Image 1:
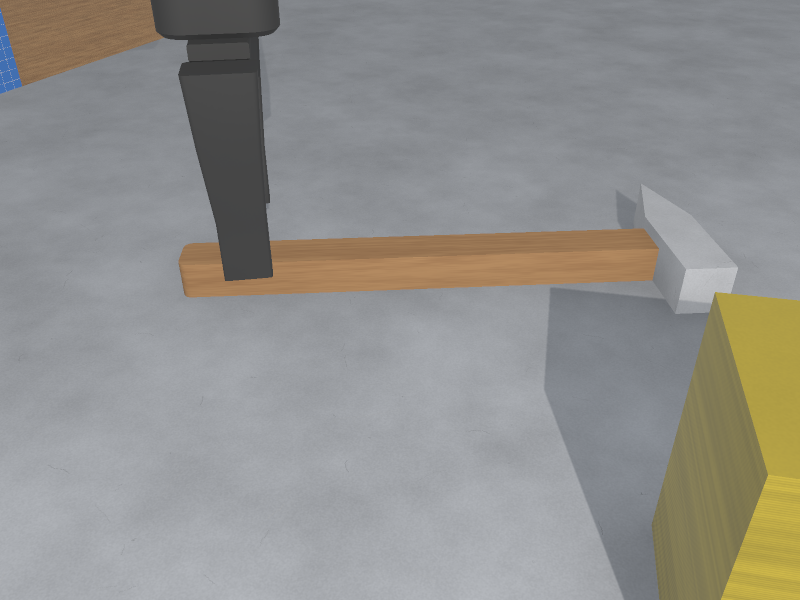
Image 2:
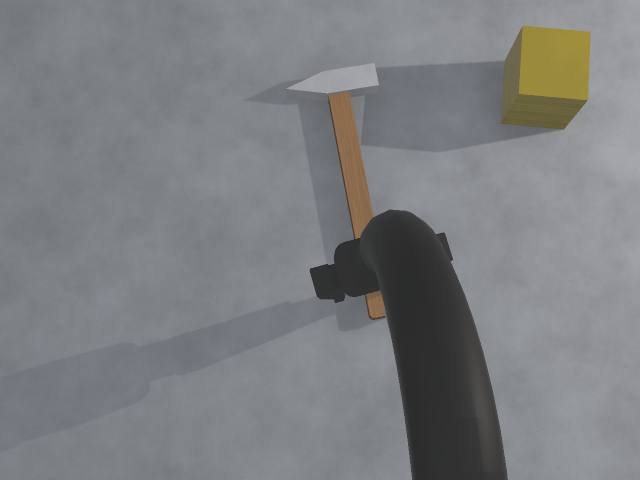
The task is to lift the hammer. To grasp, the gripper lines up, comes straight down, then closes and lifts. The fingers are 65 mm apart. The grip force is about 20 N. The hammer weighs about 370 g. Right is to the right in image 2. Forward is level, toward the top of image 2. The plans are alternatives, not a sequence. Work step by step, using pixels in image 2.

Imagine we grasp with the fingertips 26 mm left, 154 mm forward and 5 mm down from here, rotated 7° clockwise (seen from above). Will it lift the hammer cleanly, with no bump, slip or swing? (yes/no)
Open fingertips: [313, 133] and [378, 123]
Their height above the table: 22 mm
Way in: clear.
Between the pads: nothing. They close 4 mm short of it.
Answer: no

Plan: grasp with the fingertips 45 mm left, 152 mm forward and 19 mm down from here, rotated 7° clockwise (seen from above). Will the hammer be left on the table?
Open fingertips: [294, 139] and [358, 130]
Their height above the table: 8 mm
Way in: clear.
The fingers overlap it by 10 mm from their tips.
Width at the pads: 25 mm
Once gripped, the pads press on it head-on.
Weight: about 370 g
Center of mass: [342, 100], 32 mm horizontally from the middle of where it's gripped
The pads can hold that.
Answer: No

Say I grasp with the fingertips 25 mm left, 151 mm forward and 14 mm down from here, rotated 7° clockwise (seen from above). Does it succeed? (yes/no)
Open fingertips: [314, 138] and [378, 129]
Their height above the table: 13 mm
Way in: clear.
The fingers overlap it by 5 mm from their tips.
Width at the pads: 21 mm
Once gripped, the pads press on it head-on.
Weight: about 370 g
Center of mass: [342, 100], 35 mm horizontally from the middle of where it's gripped
The pads can hold that.
Answer: yes
